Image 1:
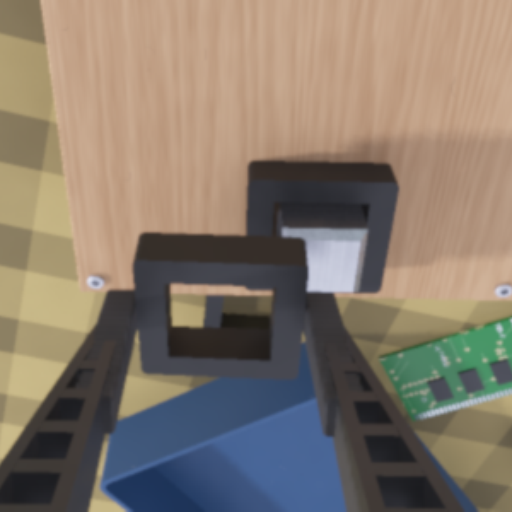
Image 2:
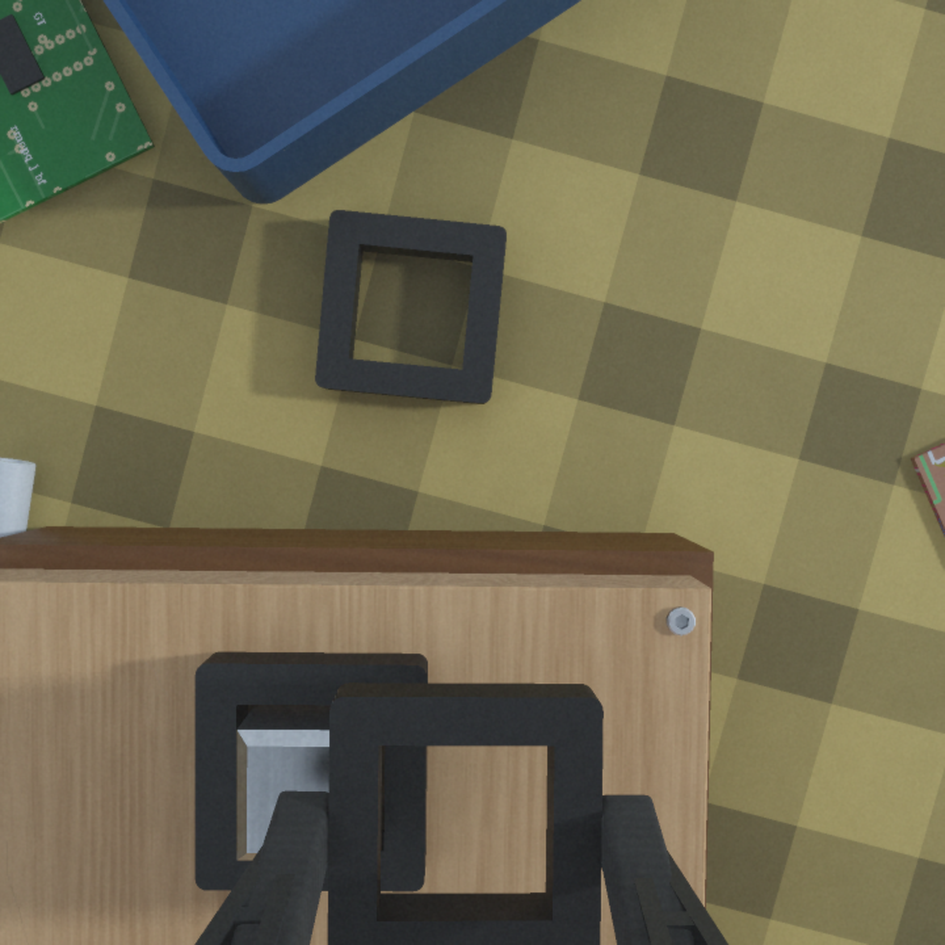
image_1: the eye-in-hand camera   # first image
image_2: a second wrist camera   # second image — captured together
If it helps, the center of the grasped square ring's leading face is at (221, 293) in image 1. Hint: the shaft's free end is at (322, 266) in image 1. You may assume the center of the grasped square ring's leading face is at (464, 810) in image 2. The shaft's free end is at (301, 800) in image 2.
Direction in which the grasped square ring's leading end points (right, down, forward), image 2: [-0.03, -0.01, 1.00]
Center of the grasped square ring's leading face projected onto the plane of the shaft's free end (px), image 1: (222, 269)
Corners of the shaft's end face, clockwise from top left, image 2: (247, 746), (356, 746), (355, 853), (246, 853)
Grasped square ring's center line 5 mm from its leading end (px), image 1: (220, 309)
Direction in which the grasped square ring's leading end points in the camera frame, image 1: [0.03, -0.50, 0.87]

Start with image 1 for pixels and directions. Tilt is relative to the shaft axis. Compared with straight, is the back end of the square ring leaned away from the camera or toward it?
Away from the camera

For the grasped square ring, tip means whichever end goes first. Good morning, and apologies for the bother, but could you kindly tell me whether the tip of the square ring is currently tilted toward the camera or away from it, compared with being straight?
Toward

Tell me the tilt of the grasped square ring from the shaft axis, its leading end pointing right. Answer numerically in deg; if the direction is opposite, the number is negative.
1
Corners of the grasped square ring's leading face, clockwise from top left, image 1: (138, 230), (306, 236), (295, 348), (146, 342)
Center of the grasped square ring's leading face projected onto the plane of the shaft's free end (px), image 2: (463, 791)
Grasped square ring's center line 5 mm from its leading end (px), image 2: (465, 823)

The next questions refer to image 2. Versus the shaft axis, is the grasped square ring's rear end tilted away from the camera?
No

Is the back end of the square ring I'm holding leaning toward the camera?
Yes.
